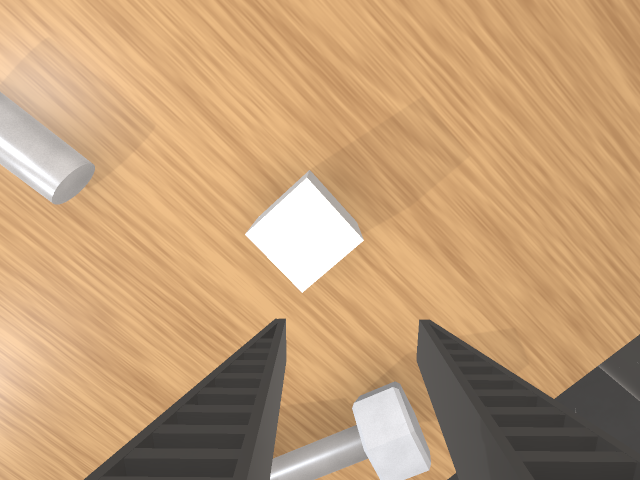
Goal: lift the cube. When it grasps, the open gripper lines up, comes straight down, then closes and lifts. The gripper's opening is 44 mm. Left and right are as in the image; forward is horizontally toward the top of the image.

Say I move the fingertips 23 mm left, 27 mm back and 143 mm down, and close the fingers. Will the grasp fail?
Yes

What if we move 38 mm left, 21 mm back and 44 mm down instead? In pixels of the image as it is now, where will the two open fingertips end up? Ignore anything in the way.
(213, 331) and (309, 332)

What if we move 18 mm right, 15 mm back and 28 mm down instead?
(337, 339) and (444, 339)
